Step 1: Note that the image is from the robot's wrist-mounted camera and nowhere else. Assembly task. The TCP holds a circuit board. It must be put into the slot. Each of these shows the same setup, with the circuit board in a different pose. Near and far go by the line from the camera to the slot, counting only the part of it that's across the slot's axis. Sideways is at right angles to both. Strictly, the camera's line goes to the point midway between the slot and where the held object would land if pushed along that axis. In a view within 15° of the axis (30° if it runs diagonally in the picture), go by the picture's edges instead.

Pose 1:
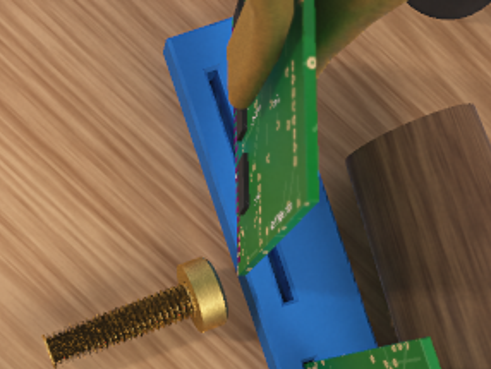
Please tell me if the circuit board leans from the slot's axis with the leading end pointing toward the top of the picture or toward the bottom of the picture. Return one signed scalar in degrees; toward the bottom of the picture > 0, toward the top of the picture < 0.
-1
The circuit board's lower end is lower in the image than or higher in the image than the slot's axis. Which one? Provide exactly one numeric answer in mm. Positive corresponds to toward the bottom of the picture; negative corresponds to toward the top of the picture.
-5.0
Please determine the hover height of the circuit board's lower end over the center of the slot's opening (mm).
7.8

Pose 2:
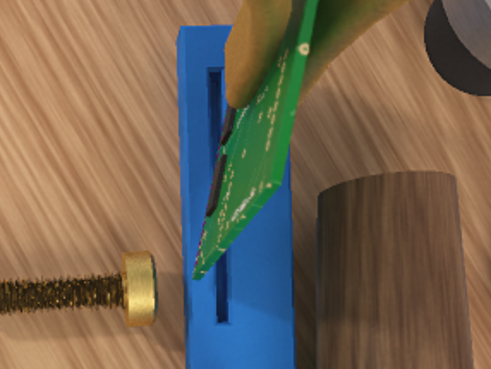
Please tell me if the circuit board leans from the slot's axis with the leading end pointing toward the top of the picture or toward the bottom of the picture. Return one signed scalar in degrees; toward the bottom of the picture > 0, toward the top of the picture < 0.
2
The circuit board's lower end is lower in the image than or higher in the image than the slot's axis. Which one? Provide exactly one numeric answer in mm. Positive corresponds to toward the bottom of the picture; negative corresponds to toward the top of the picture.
-7.0
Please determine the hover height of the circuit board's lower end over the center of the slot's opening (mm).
2.5

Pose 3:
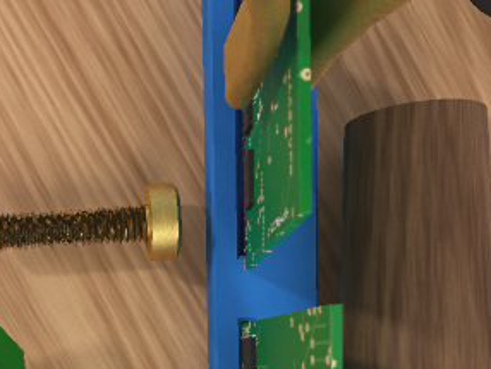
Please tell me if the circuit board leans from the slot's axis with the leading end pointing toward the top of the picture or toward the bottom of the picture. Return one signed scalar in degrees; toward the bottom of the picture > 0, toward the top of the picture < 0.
0
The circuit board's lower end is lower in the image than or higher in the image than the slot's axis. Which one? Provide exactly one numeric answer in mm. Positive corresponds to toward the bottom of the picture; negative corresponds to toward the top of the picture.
3.3
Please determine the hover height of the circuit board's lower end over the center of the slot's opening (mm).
0.4

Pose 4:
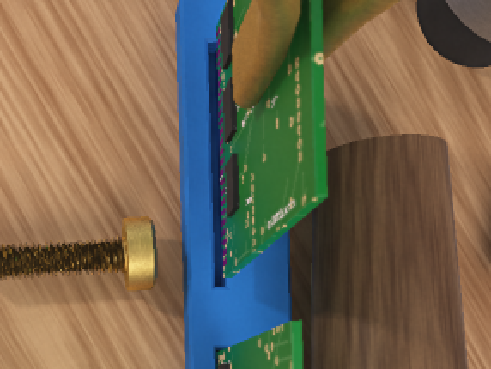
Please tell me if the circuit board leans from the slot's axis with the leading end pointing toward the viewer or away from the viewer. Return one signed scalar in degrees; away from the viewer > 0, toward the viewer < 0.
0
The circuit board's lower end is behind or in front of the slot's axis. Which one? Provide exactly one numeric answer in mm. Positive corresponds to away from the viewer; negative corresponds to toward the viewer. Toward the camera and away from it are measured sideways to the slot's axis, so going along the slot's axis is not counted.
0.0
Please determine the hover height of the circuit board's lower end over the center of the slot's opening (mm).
6.9

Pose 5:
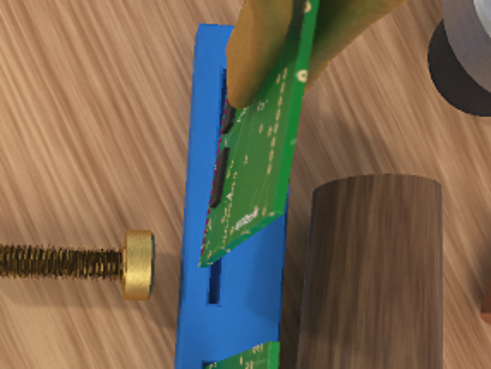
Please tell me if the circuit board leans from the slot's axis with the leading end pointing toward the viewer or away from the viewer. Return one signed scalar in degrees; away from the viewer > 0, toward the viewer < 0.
4
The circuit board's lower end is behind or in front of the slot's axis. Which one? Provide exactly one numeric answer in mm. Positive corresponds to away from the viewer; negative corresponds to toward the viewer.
3.2
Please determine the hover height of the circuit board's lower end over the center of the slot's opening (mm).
12.7

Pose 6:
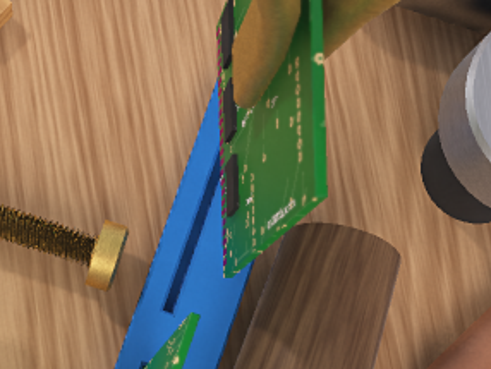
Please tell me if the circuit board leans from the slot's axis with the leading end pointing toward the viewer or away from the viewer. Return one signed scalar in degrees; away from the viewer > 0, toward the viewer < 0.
6
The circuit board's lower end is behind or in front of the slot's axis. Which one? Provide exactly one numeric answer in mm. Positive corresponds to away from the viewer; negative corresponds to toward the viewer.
2.7
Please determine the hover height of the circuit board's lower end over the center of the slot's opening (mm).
22.2

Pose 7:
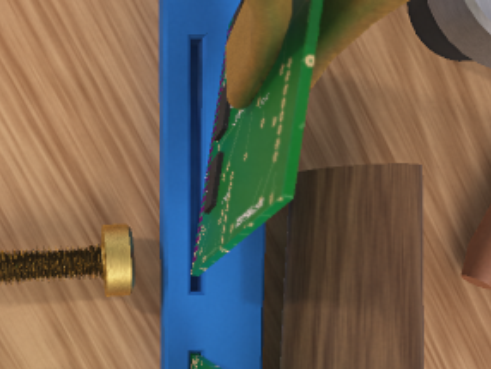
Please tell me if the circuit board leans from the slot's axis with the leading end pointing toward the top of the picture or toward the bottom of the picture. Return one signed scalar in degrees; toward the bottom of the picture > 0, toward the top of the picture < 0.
10
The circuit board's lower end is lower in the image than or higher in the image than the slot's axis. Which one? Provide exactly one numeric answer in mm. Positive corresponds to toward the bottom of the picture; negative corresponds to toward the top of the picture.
-2.6
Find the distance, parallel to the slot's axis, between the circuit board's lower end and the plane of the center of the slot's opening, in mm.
Hard to tell from nearly end-on: about 0 to 15 mm. A side view would settle it.

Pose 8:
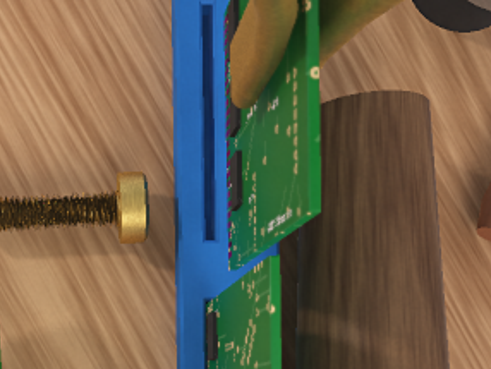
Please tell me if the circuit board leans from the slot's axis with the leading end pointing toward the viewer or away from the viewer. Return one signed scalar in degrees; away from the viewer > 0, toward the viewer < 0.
3
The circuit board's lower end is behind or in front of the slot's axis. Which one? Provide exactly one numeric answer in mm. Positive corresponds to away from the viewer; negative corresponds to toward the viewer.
-7.2
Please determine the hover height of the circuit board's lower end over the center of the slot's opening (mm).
12.9
